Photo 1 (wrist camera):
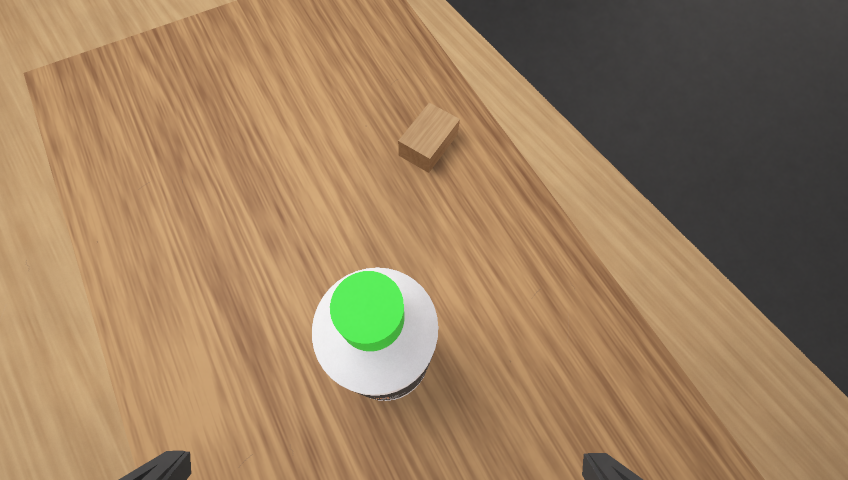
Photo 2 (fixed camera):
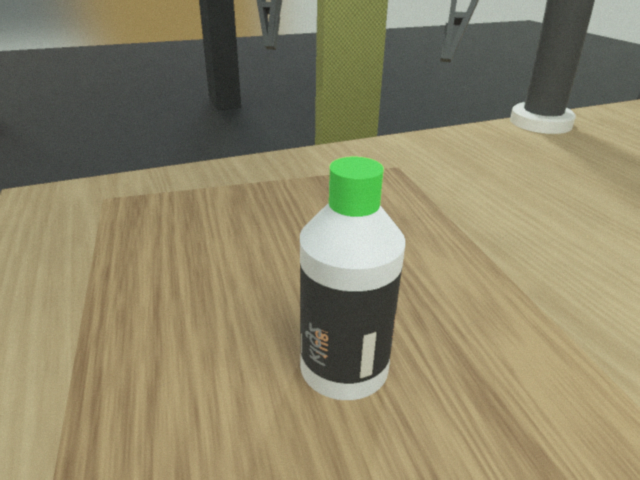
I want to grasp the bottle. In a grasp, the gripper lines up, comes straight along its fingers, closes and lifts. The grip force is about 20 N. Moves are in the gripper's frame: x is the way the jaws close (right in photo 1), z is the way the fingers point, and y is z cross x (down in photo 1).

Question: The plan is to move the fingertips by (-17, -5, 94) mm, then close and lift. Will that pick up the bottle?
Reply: Yes.
